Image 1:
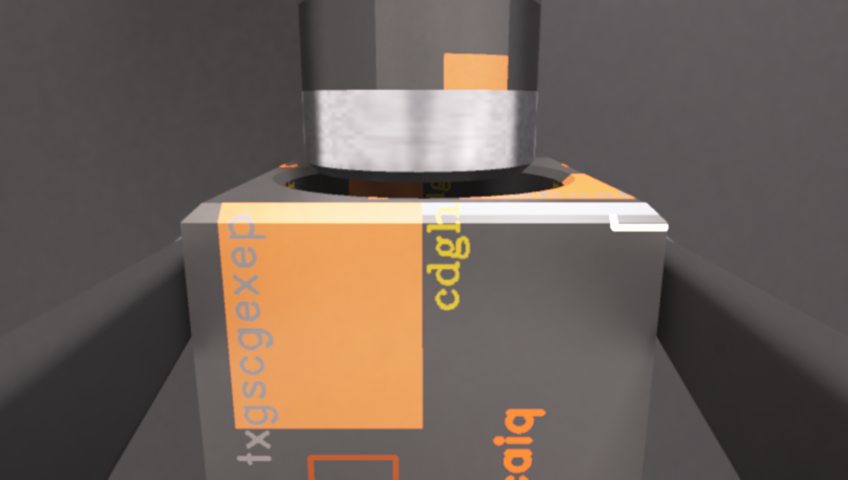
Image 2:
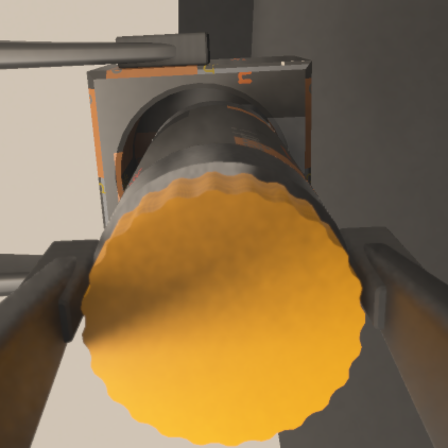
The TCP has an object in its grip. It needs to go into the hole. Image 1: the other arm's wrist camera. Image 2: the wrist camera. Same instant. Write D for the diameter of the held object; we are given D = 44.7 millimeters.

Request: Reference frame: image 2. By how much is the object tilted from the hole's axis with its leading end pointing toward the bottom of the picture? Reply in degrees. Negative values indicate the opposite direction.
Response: 0
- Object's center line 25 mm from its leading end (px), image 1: (419, 35)

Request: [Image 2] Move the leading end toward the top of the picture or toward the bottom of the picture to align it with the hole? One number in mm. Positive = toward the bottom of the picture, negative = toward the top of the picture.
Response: 0.9

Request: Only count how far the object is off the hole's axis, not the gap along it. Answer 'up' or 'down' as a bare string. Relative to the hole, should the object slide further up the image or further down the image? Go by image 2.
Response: down
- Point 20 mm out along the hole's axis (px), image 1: (423, 65)

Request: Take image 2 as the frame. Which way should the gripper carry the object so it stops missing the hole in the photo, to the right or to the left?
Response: It should carry it to the left.

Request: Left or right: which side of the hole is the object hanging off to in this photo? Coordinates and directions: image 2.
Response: right
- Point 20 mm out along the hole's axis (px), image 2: (202, 189)
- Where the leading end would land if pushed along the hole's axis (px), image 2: (216, 171)
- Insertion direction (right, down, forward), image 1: [0.00, 0.97, 0.24]
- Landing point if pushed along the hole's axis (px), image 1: (420, 171)
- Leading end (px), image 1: (420, 168)
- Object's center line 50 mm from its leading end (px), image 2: (217, 215)
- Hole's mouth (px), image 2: (203, 174)
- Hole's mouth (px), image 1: (423, 174)
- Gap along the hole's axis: 0.7 mm
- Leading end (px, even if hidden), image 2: (216, 171)
